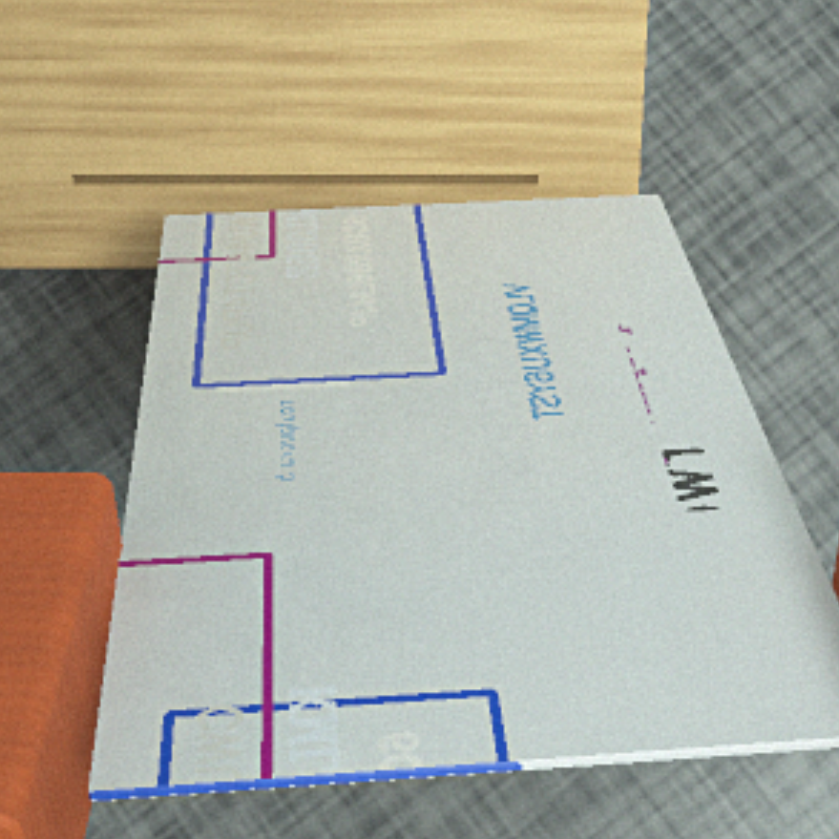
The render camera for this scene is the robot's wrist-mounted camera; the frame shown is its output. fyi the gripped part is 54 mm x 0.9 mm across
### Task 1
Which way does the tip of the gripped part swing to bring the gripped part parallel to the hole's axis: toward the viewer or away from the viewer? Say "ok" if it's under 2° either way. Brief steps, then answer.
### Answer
Tip at [414, 207]
50 mm back along its center line: [454, 464]
If it were straight, that would be at [395, 468]
The difference has a component of 10.0 px toward the viewer
At about 9.79 px/mm, that's 10.0 / 9.79 = 1.0 mm
Its tail end leans asin(1.0 / 50) = 1° that way, so its tip points away from the viewer
=> ok
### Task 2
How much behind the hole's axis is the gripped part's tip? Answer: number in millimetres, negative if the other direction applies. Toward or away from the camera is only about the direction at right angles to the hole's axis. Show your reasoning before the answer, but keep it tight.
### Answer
Tip at [414, 207], hole at [305, 179]
Gap along the axis ≈ 12.8 mm
Pushed straight in, it lands at [418, 159]
Its miss has a component of 36.5 px toward the viewer
Scale that way ≈ 7.83 px/mm
Offset = 36.5 / 7.83 = 4.7 mm
=> -4.7
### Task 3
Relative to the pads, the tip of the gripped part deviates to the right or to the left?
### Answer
left
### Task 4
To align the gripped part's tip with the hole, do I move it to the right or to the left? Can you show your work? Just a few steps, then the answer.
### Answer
Tip at [414, 207], hole at [305, 179]
Gap along the axis ≈ 12.8 mm
Pushed straight in, it lands at [418, 159]
Its miss has a component of 109.1 px to the right
Scale that way ≈ 8.63 px/mm
Offset = 109.1 / 8.63 = 12.6 mm
=> left
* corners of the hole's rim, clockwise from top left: [81, 174], [529, 174], [529, 184], [82, 184]
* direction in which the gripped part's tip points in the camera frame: [-0.10, -0.51, 0.85]
